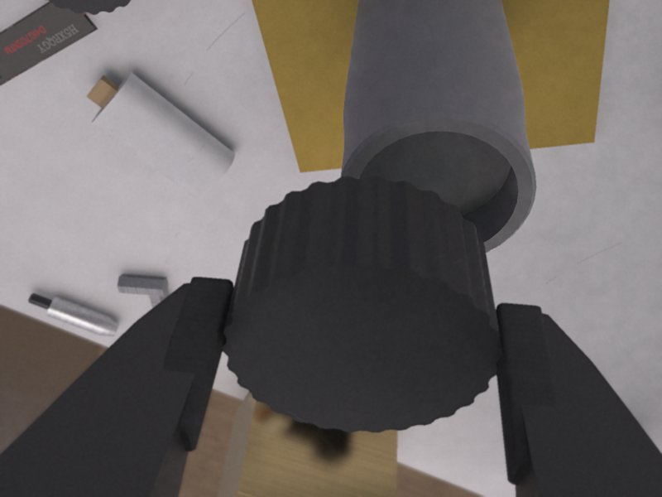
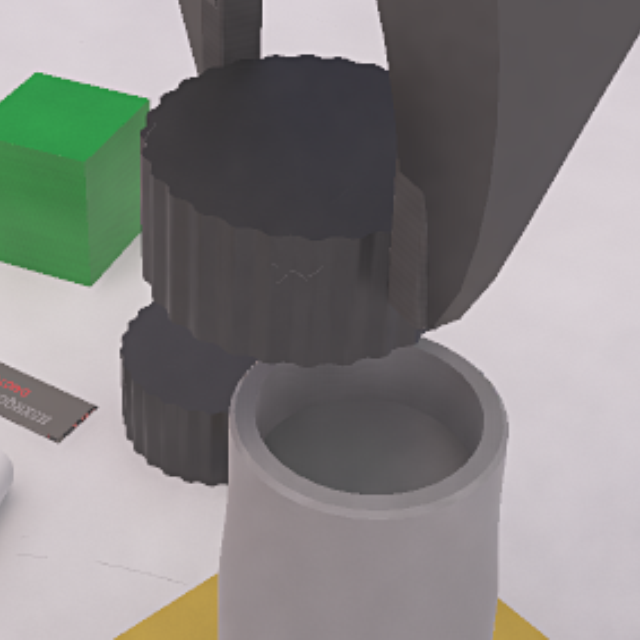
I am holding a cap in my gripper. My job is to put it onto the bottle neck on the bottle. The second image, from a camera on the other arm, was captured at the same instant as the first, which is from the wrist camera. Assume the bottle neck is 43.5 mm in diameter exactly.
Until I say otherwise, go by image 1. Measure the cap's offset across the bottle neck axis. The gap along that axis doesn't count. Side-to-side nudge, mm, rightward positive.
15.2 mm
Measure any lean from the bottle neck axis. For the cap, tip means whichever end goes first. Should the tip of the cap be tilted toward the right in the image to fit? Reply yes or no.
yes
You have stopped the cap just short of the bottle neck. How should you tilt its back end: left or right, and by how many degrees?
Left, 1.8°
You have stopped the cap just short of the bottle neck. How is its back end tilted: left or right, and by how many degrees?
Right, 1.8°
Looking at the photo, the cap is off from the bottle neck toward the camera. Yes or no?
No
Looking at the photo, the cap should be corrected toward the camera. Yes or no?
Yes
